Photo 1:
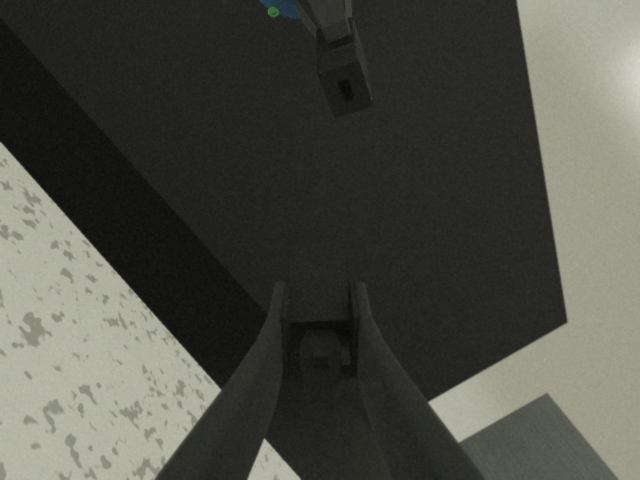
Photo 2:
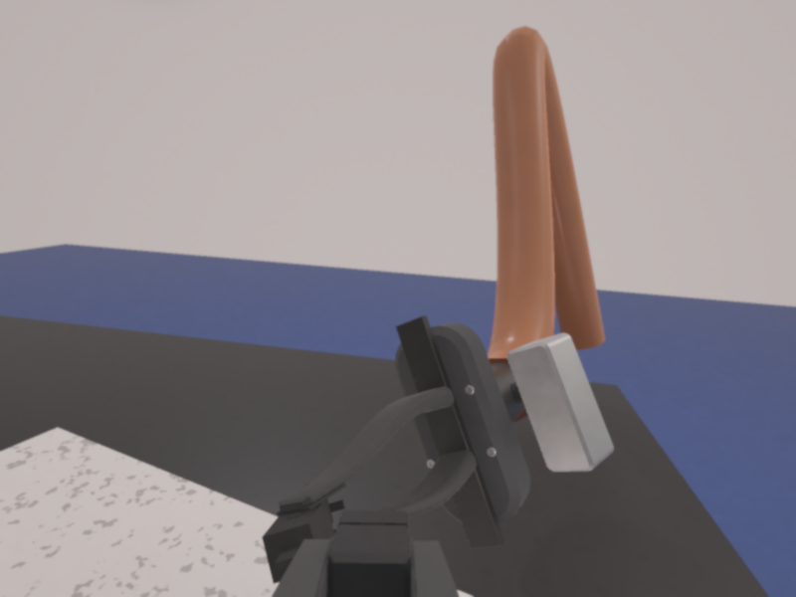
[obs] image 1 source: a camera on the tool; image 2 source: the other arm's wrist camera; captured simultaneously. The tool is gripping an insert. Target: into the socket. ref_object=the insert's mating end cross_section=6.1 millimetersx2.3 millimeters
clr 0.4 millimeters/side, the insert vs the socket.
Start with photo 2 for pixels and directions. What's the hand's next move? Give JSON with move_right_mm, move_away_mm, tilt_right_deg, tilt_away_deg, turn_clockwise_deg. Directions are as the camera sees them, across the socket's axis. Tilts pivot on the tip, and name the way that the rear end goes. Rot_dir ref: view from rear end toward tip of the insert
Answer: {"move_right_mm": 19.2, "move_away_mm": -25.5, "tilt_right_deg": -3, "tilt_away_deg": 2, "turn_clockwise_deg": -17}
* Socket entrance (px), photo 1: (346, 91)
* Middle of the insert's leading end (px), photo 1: (317, 241)
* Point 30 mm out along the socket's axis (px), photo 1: (354, 167)
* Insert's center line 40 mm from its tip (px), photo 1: (321, 373)
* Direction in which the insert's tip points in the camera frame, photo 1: [-0.03, -0.76, 0.65]
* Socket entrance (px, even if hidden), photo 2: (373, 536)
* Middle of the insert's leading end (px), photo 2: (284, 564)
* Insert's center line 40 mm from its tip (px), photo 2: (315, 513)
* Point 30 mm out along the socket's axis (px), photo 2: (378, 495)
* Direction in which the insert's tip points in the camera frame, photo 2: [-0.04, -0.10, -0.99]
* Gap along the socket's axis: 27.8 mm
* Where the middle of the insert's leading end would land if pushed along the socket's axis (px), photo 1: (315, 173)
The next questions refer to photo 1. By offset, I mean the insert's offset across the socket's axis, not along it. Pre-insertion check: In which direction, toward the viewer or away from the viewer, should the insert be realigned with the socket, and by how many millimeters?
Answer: Toward the viewer, 30.2 mm
